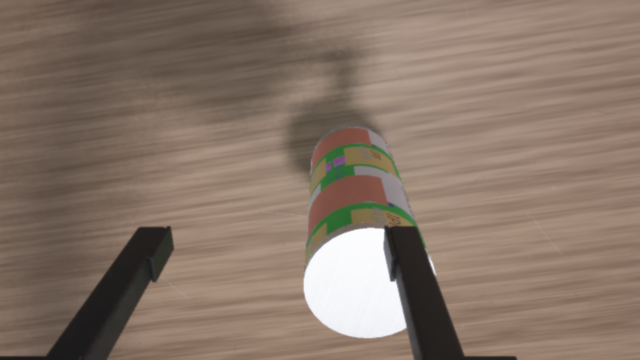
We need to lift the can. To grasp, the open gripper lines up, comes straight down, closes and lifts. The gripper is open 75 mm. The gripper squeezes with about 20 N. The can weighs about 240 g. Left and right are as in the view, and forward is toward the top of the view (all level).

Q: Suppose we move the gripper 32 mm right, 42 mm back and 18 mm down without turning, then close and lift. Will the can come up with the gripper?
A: Yes.

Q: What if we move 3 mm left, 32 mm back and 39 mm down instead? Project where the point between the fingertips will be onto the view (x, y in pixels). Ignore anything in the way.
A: (280, 254)

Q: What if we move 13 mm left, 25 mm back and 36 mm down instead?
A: (258, 245)

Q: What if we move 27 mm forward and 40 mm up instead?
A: (260, 224)

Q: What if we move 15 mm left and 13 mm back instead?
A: (237, 268)
